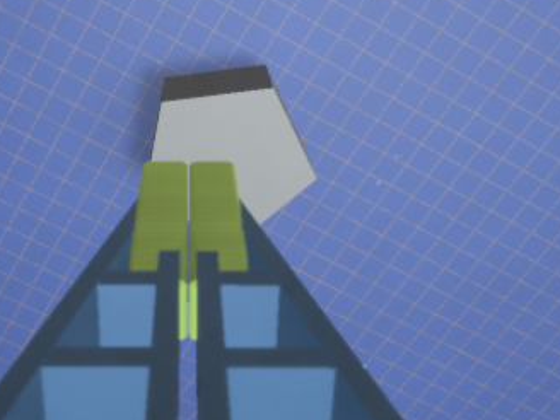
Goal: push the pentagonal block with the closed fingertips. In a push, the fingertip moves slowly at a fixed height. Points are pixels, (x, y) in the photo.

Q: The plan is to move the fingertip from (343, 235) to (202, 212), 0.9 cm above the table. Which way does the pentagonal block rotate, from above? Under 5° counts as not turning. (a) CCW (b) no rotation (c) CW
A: c
